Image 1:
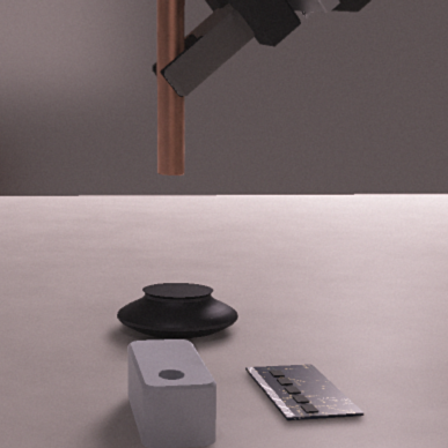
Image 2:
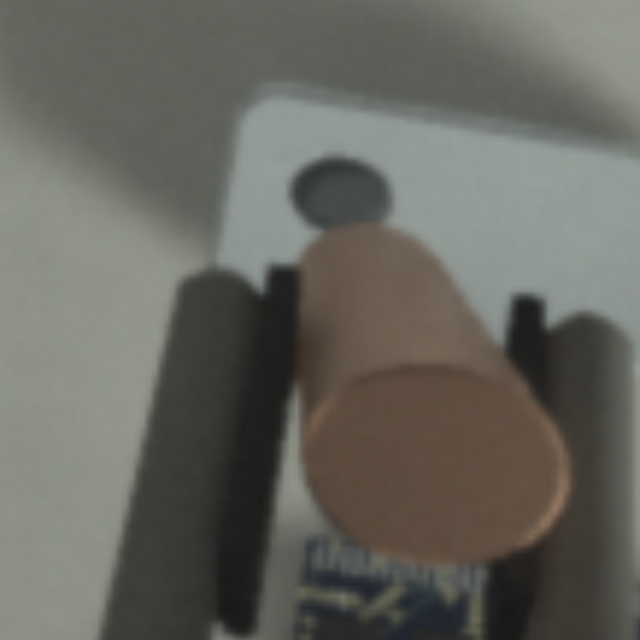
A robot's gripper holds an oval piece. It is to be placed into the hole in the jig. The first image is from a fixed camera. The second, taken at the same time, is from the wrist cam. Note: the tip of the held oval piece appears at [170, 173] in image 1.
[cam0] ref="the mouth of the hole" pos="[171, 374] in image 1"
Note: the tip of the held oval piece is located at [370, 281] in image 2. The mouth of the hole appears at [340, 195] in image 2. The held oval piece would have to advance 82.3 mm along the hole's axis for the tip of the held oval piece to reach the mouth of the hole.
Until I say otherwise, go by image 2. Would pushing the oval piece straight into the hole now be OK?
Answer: No. Twist the oval piece 3° clockwise, as seen from its tail end. Then guide it straight in.
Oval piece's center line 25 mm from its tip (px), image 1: [170, 108]
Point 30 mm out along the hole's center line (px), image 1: [171, 304]
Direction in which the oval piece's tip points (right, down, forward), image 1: [-0.04, 0.96, 0.27]
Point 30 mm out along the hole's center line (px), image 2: [348, 219]
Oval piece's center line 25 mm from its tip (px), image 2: [387, 328]
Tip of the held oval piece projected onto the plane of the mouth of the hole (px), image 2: [340, 194]
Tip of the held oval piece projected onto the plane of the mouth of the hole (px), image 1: [171, 374]
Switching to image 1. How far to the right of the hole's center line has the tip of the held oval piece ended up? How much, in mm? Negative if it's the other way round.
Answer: 0
